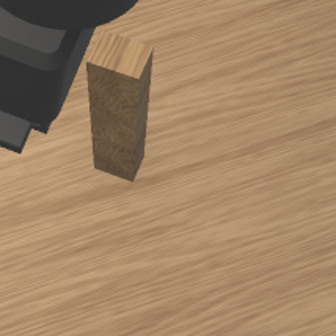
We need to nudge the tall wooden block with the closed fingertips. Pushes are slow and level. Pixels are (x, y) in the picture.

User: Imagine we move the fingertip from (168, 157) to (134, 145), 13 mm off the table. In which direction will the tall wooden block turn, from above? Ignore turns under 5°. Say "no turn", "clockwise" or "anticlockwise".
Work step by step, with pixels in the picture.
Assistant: In the picture, it goes mostly left.
The center of mass is at (119, 116). Projected to the push's height, it's at (119, 153).
The push's line passes above the center of mass.
Pushing left, above the center of mass, turns it counterclockwise.
Answer: anticlockwise
